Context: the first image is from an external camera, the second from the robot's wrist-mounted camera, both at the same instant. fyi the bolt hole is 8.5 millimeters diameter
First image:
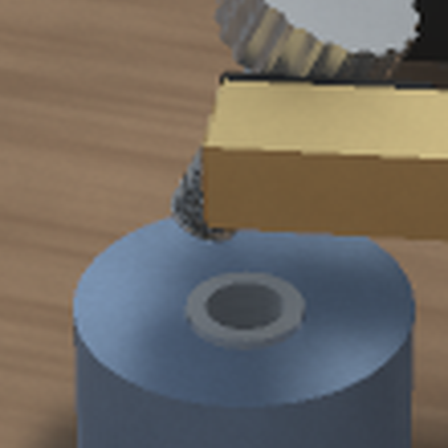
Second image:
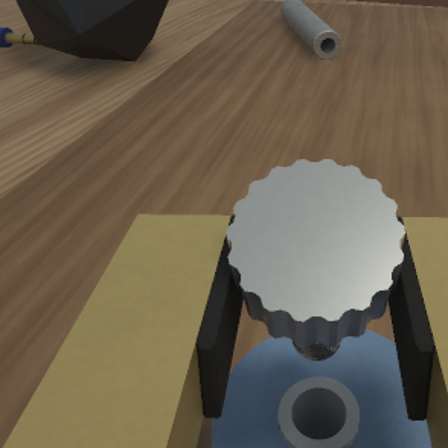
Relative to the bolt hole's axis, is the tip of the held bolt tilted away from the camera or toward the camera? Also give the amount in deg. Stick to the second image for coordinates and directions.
25° away
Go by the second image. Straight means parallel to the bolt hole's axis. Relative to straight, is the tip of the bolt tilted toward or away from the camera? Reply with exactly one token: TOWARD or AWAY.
AWAY
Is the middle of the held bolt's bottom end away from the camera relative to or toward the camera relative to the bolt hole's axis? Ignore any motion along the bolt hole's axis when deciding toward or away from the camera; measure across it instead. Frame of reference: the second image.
Away
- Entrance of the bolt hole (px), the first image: (245, 306)
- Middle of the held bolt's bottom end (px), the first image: (202, 217)
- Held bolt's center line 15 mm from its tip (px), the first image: (261, 114)
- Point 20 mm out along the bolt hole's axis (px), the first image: (245, 149)
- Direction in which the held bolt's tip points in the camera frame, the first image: [-0.36, 0.67, 0.65]
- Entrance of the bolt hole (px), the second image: (319, 412)
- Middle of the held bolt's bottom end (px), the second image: (317, 334)
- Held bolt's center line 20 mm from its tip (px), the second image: (316, 279)
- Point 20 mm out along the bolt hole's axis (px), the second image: (320, 313)
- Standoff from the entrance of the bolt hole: 11.3 mm
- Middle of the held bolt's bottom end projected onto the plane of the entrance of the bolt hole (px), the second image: (316, 386)
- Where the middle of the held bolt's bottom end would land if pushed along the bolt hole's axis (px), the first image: (203, 304)
